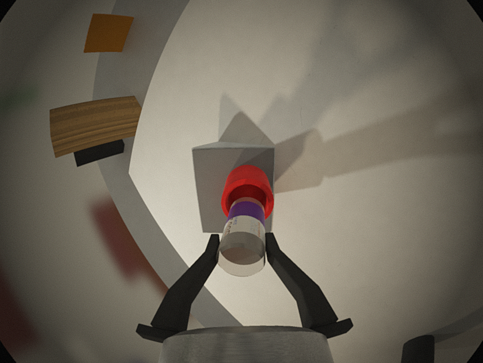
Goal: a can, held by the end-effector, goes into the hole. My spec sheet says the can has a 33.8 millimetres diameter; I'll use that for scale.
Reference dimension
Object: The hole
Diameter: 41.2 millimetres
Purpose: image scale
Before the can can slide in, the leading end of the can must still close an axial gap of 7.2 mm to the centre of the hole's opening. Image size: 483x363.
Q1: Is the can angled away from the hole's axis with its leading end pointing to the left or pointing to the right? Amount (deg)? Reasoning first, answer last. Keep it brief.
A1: Leading end at x=247, y=211
50 mm back along its center line: x=242, y=245
If it were straight, that would be at x=247, y=245
The difference has a component of 4.9 px to the left
At about 1.34 px/mm, that's 4.9 / 1.34 = 3.7 mm
Its rear end leans asin(3.7 / 50) = 4° that way, so its leading end points to the right
Final answer: Right, 4 degrees

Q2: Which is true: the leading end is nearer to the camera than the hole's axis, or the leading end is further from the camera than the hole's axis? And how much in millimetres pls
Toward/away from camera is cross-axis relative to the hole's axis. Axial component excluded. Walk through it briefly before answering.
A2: Leading end at x=247, y=211, hole at x=247, y=203
Gap along the axis ≈ 7.2 mm
Pushed straight in, it lands at x=247, y=207
Its miss has a component of 4.0 px further from the camera
Scale that way ≈ 0.86 px/mm
Offset = 4.0 / 0.86 = 4.7 mm
Final answer: Further, 4.7 mm
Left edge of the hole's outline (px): x=227, y=204
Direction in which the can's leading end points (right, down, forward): [0.10, -0.36, 0.93]
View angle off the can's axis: 31 degrees
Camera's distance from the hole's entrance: 18.2 cm
